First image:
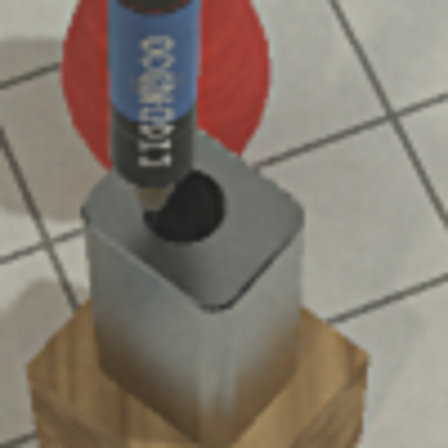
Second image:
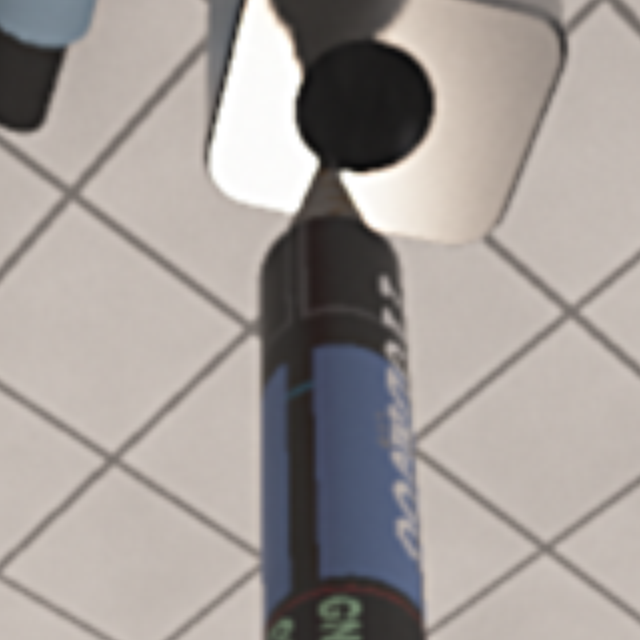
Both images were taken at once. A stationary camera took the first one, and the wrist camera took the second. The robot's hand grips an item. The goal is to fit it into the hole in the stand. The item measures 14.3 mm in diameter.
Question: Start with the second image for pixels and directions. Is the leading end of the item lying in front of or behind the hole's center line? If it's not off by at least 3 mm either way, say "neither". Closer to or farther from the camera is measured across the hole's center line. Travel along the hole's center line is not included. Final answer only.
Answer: Behind

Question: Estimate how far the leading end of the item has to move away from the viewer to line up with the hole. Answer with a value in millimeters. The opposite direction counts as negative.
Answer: -4

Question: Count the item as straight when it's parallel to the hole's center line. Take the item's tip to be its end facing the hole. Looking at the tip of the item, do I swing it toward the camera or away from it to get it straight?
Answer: Toward

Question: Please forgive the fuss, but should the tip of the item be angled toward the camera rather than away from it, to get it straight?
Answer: Yes

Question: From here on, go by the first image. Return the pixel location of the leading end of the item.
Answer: (152, 216)

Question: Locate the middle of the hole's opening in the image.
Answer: (184, 205)

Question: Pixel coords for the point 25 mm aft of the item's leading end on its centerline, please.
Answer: (152, 138)

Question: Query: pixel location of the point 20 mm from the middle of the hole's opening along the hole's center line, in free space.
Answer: (182, 150)

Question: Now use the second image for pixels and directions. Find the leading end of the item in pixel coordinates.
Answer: (325, 159)

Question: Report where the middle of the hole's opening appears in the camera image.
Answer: (363, 109)

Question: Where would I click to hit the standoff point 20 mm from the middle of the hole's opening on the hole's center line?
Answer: (369, 239)

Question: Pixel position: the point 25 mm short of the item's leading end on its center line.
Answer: (331, 309)

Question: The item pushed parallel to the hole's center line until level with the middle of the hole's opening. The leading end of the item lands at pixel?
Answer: (325, 152)

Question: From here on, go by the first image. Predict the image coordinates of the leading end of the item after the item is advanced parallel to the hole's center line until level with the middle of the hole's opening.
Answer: (152, 219)

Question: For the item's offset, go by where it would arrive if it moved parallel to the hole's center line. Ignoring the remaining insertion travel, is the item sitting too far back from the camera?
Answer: No.

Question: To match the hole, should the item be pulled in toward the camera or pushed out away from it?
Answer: Pushed out
